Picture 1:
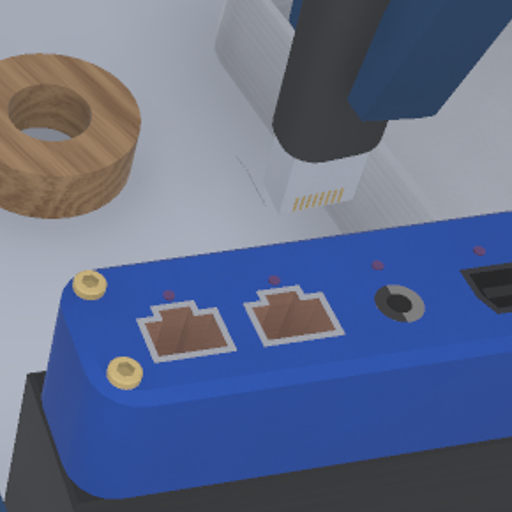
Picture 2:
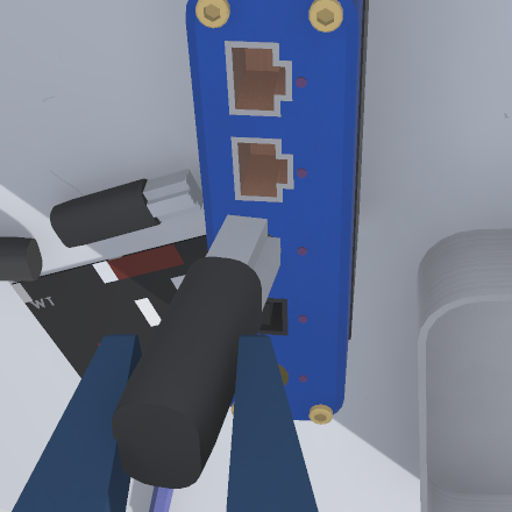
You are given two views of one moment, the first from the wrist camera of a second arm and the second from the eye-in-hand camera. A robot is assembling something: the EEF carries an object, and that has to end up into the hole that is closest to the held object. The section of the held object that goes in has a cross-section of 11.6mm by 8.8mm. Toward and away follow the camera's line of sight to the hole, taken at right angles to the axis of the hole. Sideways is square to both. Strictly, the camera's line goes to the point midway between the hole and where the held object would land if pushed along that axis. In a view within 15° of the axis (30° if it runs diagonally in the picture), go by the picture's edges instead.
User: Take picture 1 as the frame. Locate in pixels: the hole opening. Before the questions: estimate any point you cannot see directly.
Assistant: [293, 318]
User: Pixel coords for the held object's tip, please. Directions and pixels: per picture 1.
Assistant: [306, 191]
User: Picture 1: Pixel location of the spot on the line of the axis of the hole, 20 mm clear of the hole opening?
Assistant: [325, 241]
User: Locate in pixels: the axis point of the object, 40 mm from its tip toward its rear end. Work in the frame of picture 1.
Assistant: [363, 8]
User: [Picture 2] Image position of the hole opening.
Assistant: [257, 170]
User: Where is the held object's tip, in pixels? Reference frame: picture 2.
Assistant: [248, 246]
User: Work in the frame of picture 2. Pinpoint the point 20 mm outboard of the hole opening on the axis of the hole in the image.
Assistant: [243, 233]
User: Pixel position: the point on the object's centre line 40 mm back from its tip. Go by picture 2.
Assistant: [176, 402]
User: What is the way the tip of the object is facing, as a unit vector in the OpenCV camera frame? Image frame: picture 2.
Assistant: [0.18, -0.57, 0.80]
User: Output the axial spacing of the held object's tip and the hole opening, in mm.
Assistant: 30.0 mm
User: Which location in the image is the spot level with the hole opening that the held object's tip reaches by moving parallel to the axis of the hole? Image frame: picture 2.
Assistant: [268, 148]
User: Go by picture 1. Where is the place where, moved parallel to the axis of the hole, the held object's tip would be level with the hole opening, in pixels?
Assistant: [260, 312]
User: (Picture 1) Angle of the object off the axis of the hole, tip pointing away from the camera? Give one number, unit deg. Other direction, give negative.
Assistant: 9
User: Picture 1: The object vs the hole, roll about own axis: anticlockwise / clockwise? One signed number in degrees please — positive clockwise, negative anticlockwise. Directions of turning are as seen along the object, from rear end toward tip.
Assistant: 0
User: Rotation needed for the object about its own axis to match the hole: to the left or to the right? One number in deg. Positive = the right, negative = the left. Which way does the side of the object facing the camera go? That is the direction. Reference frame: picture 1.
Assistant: 0
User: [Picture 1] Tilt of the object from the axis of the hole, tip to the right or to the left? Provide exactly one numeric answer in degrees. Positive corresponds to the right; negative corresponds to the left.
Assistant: 2
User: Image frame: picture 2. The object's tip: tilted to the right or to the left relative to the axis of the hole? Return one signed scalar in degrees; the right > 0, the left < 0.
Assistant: 7
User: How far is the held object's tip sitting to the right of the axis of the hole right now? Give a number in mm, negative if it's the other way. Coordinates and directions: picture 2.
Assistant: 1.2
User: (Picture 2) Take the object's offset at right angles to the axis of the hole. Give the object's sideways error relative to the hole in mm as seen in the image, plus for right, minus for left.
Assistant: +1.2 mm
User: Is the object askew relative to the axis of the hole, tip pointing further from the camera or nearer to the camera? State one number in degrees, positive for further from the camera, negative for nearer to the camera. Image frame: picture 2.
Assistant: 6
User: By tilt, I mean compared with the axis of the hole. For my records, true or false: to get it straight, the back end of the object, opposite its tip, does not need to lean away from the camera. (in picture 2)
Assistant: False
